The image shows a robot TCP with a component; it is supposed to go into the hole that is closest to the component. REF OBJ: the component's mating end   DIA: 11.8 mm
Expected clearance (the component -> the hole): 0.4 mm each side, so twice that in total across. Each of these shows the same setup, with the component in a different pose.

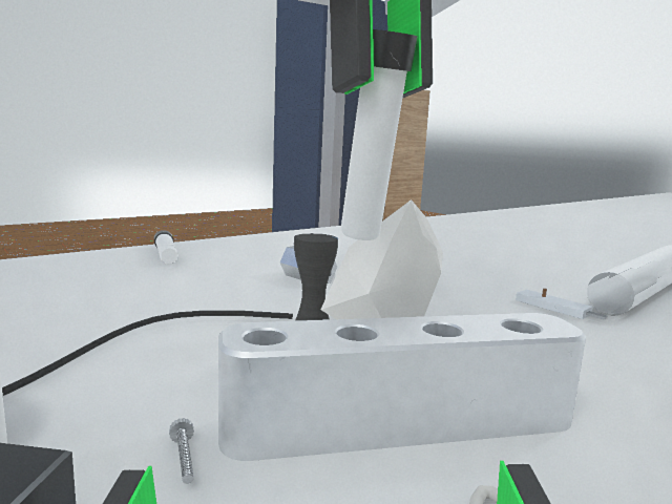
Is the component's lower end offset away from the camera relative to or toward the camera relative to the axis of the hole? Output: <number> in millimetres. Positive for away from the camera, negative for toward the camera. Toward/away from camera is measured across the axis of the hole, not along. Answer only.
2
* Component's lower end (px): (359, 234)
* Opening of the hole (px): (357, 332)
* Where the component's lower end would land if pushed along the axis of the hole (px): (354, 329)
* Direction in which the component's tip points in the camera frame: [-0.13, 0.93, 0.35]
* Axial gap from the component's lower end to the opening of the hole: 31 mm

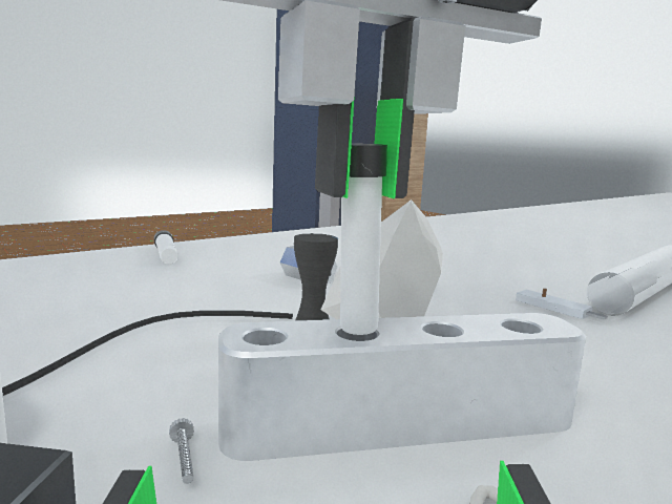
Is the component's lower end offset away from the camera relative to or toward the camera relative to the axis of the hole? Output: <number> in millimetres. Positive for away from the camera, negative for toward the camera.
2
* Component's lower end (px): (359, 328)
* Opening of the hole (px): (357, 332)
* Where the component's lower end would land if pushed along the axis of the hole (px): (358, 330)
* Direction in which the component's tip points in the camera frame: [-0.01, 0.97, 0.24]
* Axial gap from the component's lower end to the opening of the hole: 1 mm

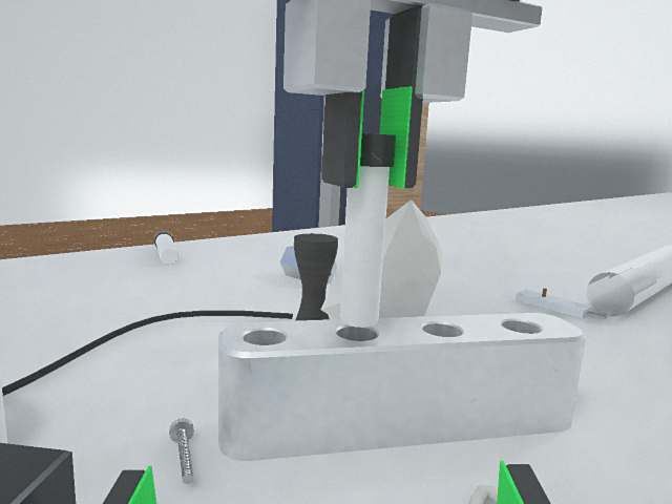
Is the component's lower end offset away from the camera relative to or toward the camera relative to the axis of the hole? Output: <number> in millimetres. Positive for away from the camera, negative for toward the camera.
0
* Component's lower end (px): (359, 320)
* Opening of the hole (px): (357, 332)
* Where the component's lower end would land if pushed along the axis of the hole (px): (358, 332)
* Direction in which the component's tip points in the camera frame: [-0.05, 0.97, 0.23]
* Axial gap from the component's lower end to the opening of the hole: 4 mm
